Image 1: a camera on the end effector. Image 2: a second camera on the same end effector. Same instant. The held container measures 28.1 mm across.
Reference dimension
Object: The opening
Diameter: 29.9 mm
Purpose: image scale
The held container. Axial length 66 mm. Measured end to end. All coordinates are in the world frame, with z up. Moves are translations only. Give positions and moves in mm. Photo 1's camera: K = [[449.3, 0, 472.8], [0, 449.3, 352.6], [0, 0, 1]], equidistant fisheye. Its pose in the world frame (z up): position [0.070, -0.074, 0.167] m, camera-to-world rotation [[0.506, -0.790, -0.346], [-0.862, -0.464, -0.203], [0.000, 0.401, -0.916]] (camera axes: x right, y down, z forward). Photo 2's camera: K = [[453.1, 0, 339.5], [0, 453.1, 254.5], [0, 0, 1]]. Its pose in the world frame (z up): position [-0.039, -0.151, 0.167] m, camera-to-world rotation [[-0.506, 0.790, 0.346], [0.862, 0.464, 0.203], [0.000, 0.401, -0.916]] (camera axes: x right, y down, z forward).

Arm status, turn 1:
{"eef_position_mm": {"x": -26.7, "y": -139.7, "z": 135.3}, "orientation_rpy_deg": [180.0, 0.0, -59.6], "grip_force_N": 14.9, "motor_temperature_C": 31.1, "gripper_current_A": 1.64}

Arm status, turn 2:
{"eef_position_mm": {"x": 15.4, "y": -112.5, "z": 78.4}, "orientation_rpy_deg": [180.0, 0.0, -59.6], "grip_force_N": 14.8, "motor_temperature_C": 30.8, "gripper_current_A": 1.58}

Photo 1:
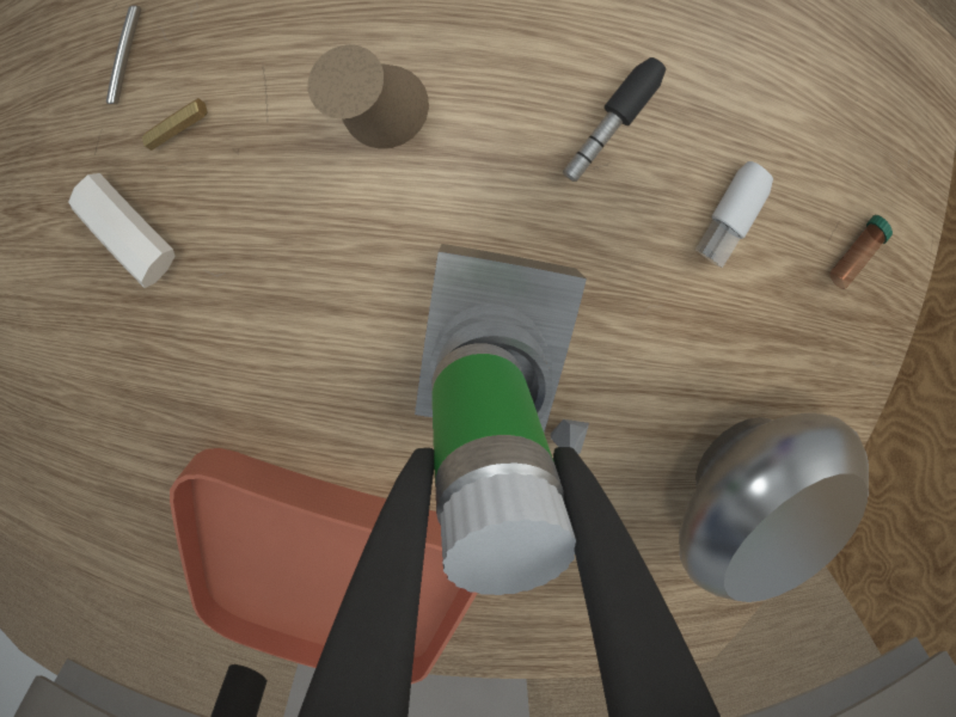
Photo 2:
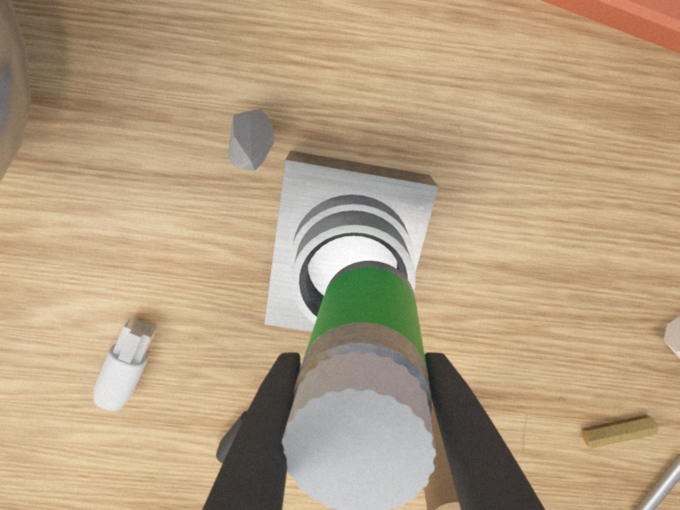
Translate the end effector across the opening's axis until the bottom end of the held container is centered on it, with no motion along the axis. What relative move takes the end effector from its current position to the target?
{"x": -1.9, "y": -7.0, "z": 0.0}

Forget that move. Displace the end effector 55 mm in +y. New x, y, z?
{"x": 15.4, "y": -57.5, "z": 78.4}

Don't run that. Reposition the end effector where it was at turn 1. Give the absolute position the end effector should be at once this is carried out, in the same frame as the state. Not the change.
{"x": -26.7, "y": -139.7, "z": 135.3}
